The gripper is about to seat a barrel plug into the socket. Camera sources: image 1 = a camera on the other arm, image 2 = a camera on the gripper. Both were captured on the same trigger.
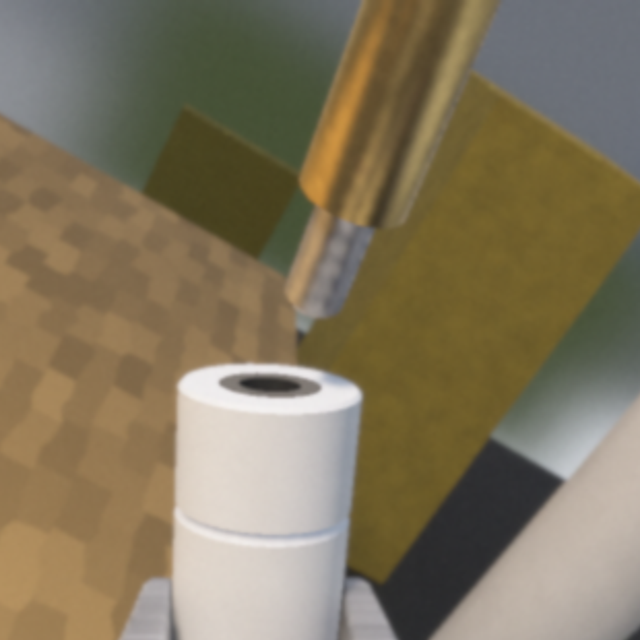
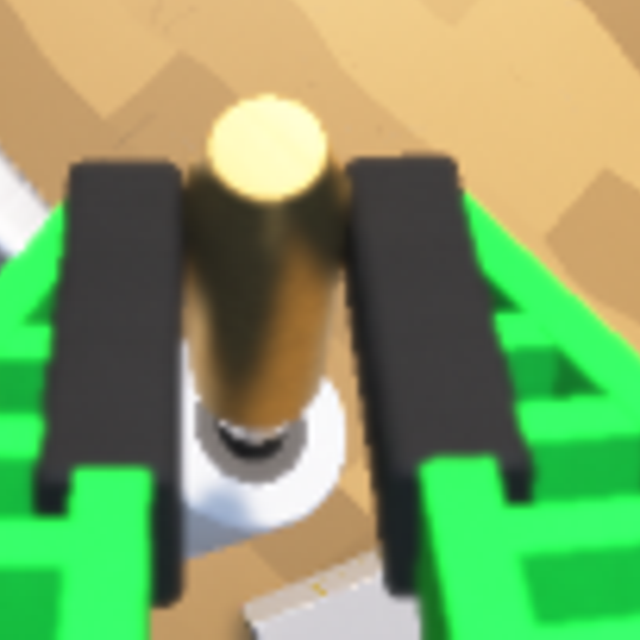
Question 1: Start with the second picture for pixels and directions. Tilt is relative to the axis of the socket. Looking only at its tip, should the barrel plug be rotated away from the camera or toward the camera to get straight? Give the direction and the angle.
Toward the camera, 22°

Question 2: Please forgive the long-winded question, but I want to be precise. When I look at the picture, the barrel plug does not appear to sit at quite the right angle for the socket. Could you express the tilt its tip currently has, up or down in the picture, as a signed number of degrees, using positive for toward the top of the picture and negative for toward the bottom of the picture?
-15°

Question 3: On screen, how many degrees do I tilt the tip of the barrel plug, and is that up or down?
15°, up

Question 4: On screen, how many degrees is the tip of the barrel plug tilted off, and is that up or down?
15°, down

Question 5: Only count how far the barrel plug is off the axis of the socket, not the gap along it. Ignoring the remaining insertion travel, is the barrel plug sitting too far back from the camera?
No.

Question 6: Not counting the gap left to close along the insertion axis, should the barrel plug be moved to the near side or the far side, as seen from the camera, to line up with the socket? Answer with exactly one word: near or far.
far
